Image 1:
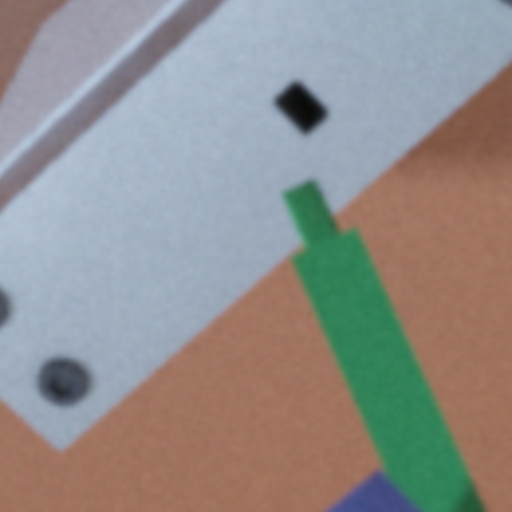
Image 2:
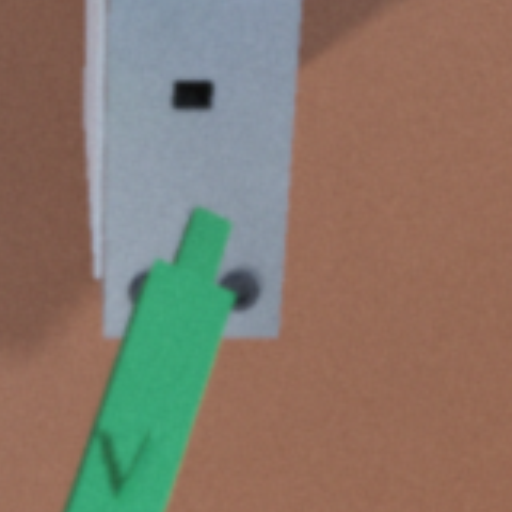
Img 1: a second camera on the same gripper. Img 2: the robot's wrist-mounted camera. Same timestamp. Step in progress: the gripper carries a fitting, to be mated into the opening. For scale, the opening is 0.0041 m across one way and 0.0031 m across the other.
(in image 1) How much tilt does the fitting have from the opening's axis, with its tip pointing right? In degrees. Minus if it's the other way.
-16
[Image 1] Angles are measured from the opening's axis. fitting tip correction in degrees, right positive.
16
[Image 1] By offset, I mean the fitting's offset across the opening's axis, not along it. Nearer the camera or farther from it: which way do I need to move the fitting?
Farther from it.
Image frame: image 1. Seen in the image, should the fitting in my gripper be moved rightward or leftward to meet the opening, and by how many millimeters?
Leftward, 2.1 mm
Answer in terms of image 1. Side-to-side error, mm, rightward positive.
2.1 mm
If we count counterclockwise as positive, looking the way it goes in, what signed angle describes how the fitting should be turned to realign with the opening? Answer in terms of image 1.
22°
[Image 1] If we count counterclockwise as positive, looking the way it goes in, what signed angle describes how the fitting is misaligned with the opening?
-22°
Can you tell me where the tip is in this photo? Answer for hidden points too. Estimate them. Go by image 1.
x=307, y=205
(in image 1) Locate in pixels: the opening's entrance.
x=301, y=107
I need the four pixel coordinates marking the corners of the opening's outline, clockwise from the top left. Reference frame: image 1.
x=269, y=101, x=297, y=77, x=332, y=114, x=305, y=138
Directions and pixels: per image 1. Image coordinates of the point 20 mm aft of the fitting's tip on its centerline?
x=366, y=337
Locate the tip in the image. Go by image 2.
x=209, y=224
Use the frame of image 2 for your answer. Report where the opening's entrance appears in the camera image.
x=192, y=95
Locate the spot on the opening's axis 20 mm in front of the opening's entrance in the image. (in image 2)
x=207, y=162
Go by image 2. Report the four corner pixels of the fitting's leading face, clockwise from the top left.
x=195, y=203, x=234, y=221, x=221, y=246, x=183, y=228
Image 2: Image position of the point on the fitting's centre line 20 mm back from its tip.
x=168, y=346
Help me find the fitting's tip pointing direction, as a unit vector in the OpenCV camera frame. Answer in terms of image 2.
[0.21, -0.65, 0.73]
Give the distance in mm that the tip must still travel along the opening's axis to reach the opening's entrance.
26.2 mm
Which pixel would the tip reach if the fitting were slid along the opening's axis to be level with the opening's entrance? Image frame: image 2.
x=189, y=130
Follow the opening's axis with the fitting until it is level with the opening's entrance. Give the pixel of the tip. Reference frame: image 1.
x=333, y=81
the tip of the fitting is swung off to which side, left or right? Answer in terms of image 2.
right
